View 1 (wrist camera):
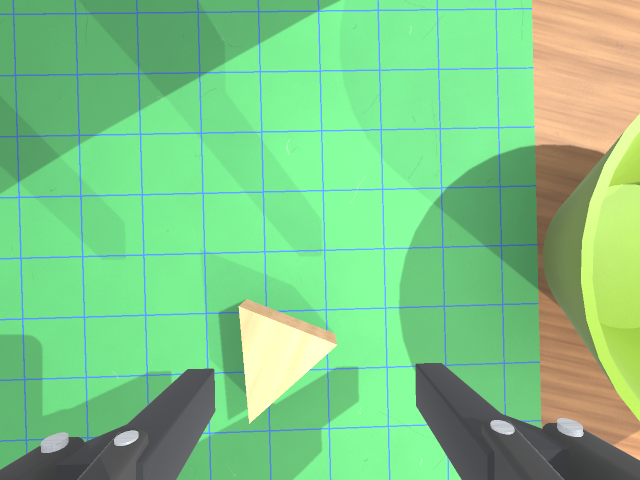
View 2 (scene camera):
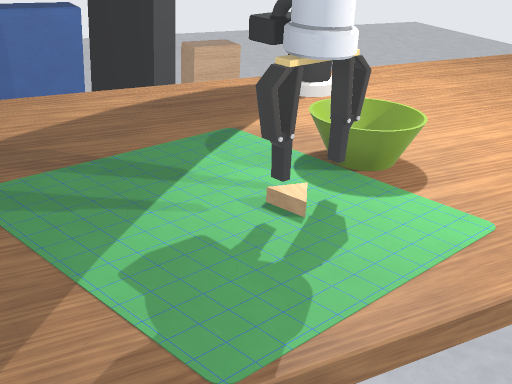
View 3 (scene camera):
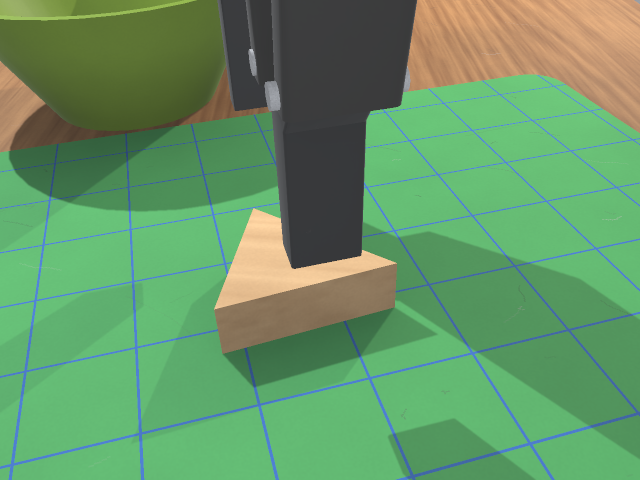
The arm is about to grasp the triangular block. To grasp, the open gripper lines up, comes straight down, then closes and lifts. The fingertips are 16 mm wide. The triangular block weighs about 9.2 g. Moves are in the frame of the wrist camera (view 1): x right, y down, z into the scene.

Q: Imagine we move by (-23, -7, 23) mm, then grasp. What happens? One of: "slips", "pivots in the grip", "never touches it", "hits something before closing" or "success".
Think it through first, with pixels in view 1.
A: Open fingertips: (179, 347) and (346, 343)
Their height above the table: 12 mm
Way in: clear.
The fingers overlap it by 4 mm from their tips.
Width at the pads: 40 mm
Once gripped, the pads press on it head-on.
Weight: about 9.2 g
Center of mass: (277, 351), 6 mm horizontally from the middle of where it's gripped
The pads can hold that.
Answer: success
